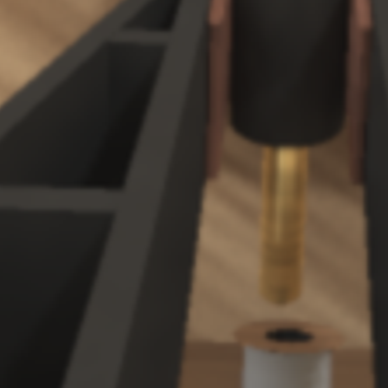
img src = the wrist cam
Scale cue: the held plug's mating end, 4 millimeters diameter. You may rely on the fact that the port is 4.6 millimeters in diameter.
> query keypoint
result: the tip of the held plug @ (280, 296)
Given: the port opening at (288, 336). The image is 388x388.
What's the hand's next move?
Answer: Swing the held plug's rear end 21 deg further from the camera, pivoting on its leading end. Move the held plug 0.9 mm to the right and 3.4 mm nearer to the camera. Then slide it straight in.
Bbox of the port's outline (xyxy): [263, 328, 313, 344]
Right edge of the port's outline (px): (314, 337)
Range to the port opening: 12.7 cm
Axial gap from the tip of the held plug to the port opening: 2.5 mm
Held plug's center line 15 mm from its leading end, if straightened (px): (288, 130)
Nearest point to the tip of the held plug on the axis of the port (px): (290, 306)
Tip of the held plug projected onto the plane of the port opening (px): (278, 325)
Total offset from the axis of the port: 3.5 mm
